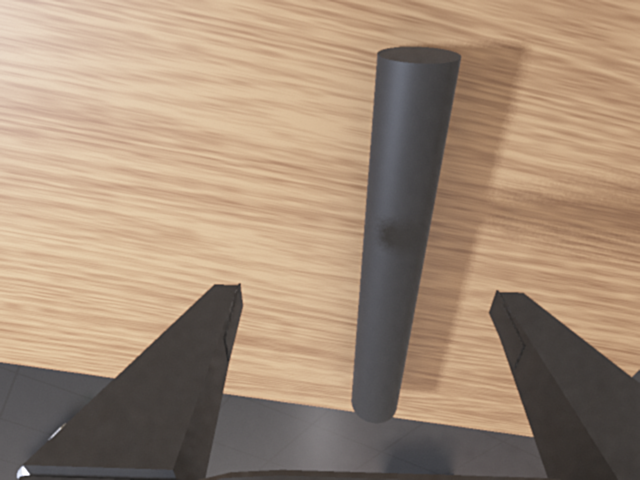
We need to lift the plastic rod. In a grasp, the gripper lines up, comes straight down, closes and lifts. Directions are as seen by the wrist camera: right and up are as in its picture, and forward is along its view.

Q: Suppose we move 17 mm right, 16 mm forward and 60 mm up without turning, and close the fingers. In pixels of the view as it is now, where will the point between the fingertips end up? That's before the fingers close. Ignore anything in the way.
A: (413, 110)

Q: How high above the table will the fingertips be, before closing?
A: 14 mm

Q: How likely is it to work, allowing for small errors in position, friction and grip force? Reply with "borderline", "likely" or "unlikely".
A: likely

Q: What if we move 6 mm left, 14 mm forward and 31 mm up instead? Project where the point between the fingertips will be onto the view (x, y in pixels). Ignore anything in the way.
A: (343, 197)

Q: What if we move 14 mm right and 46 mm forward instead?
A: (389, 282)
